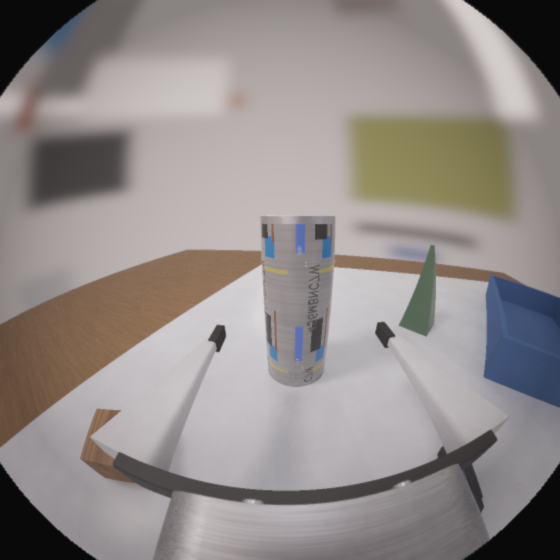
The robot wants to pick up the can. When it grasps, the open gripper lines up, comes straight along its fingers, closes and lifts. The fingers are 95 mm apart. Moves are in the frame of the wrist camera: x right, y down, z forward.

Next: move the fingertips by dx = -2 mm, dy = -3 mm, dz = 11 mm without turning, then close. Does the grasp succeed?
No

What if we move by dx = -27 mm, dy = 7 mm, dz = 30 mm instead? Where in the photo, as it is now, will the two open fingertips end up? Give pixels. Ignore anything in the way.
[203, 329] and [324, 330]

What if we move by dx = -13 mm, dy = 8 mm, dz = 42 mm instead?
[224, 327] and [339, 327]

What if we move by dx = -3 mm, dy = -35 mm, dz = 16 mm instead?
[227, 275] and [363, 273]

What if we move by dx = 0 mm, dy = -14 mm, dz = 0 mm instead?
[225, 309] and [376, 306]
